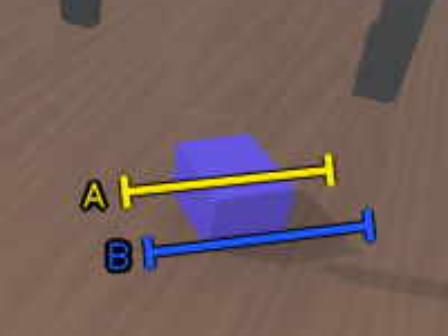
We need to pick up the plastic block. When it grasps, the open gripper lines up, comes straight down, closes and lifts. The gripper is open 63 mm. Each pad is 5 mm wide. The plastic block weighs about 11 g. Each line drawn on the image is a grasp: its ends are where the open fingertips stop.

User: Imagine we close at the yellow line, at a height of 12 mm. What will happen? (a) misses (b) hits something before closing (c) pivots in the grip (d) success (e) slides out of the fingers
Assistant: d
